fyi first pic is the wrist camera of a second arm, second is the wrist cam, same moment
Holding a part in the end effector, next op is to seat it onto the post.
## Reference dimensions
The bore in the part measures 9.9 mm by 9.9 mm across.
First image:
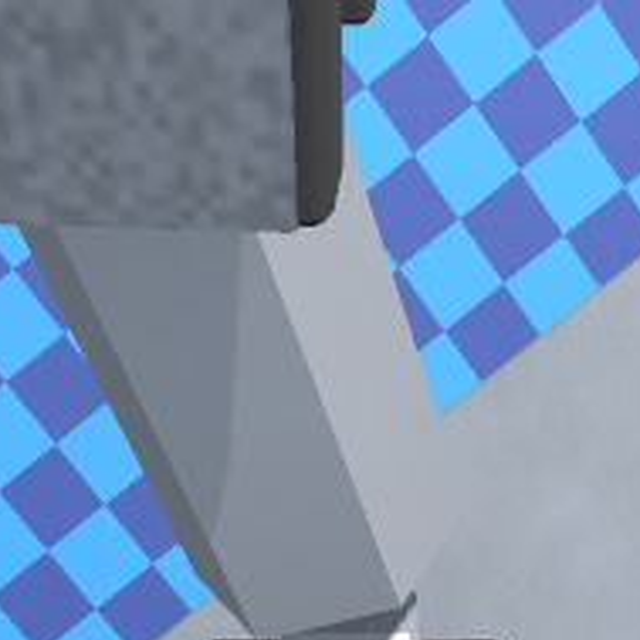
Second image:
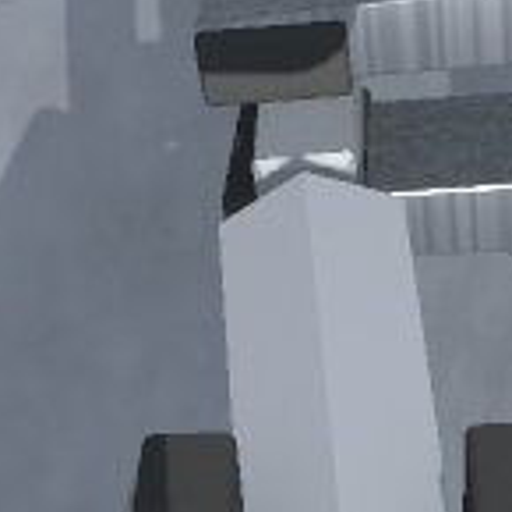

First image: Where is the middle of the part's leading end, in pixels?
[329, 544]

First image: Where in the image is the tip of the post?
[349, 597]

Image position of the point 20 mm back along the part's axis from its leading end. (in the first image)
[222, 284]

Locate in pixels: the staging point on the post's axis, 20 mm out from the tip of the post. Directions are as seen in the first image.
[343, 334]

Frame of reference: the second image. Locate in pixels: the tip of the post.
[308, 206]

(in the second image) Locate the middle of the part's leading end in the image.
[317, 245]

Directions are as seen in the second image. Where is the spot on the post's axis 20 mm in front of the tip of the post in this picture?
[304, 327]

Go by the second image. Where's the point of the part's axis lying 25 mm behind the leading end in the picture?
[341, 469]

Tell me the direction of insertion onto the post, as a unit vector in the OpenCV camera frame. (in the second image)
[-0.01, -0.68, 0.73]

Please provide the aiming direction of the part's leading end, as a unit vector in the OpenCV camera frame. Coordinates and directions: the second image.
[-0.10, -0.85, 0.51]

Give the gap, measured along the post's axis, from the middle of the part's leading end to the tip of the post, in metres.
0.0050 m

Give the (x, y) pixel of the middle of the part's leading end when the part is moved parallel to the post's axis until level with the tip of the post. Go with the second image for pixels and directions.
[318, 217]

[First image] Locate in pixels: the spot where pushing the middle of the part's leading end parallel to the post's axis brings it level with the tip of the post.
[331, 603]

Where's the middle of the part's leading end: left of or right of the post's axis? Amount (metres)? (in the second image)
Right, 0.0009 m

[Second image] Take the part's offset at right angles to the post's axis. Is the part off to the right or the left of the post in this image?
The right

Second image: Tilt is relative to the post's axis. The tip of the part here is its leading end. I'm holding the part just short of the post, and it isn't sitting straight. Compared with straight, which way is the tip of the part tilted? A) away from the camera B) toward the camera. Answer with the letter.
B

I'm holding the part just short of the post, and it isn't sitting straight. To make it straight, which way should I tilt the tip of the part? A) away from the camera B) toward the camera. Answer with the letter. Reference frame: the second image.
A

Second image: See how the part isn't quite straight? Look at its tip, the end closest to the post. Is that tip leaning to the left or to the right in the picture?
Left

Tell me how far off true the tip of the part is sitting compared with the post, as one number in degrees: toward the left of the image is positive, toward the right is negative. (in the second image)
6°

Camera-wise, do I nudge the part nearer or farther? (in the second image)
nearer

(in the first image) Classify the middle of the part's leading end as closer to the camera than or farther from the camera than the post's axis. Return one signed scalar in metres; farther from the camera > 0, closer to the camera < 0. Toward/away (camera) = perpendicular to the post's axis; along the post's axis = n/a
-0.0007

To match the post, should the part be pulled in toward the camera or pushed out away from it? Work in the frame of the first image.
Pushed out
